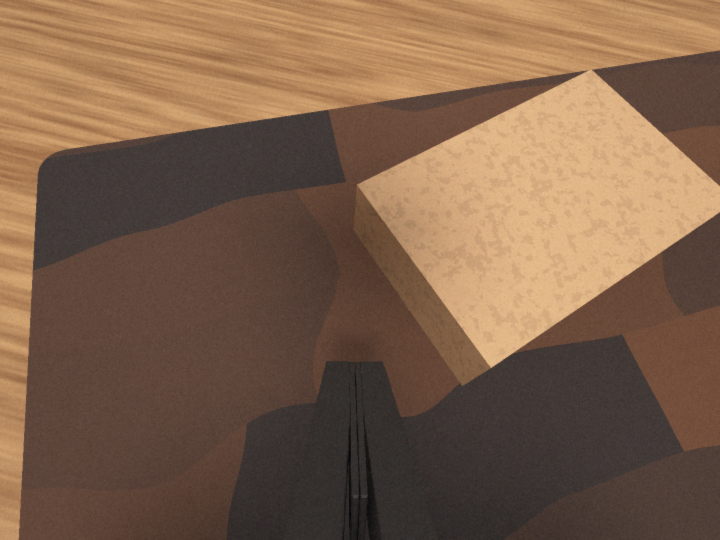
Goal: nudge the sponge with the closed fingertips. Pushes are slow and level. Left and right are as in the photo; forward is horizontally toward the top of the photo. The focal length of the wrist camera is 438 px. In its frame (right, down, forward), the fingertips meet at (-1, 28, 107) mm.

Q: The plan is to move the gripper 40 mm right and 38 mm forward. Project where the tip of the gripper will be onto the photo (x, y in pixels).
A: (495, 249)

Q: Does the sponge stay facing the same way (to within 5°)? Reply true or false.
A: true

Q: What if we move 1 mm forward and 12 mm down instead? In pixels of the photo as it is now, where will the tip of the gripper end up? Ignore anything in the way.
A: (352, 386)

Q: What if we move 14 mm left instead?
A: (297, 384)

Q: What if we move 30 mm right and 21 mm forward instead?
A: (468, 304)

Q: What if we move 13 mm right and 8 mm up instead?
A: (412, 379)
